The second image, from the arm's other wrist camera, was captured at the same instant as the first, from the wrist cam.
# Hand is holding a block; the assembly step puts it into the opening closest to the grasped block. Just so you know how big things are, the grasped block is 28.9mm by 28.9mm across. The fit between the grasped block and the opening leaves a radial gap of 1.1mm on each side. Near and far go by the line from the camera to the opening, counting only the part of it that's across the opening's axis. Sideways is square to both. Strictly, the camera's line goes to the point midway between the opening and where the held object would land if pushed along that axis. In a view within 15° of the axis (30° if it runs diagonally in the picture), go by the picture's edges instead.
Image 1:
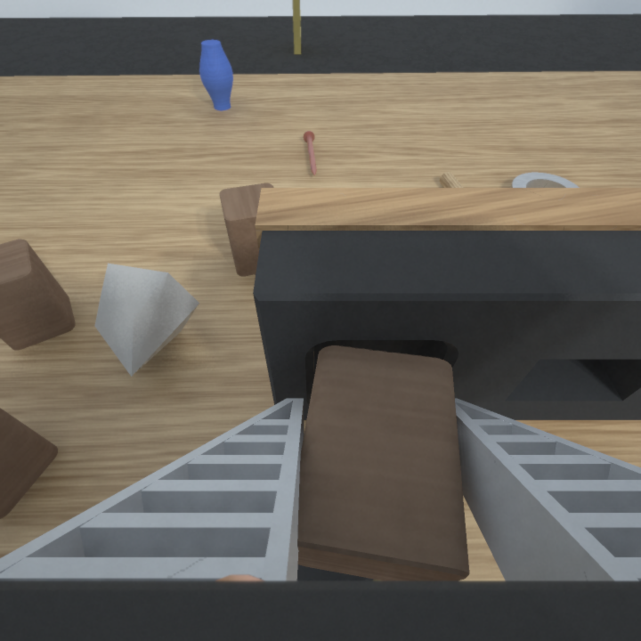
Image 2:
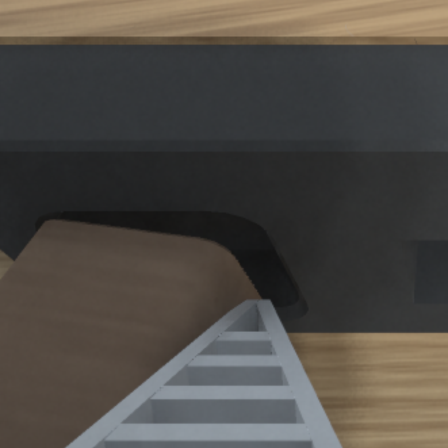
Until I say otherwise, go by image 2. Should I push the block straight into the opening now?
Not yet. Swing the block's rear end 7° to the right and 5° nearer to the camera, pivoting on its leading end. Move the block 1.7 mm to the right and 2.6 mm further from the camera. Then guide it straight in.
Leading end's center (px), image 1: (377, 383)
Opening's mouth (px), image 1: (375, 381)
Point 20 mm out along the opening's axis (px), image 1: (384, 461)
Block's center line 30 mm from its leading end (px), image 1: (369, 519)
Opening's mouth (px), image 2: (186, 274)
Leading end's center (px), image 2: (173, 277)
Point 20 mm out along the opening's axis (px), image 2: (141, 396)
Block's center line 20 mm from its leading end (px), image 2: (102, 404)
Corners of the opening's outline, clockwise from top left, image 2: (35, 219), (250, 219), (303, 316), (137, 316)
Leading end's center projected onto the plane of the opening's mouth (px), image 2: (178, 265)
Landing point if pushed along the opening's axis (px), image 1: (376, 375)
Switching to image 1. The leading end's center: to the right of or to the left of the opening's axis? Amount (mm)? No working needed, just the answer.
Right, 0.5 mm
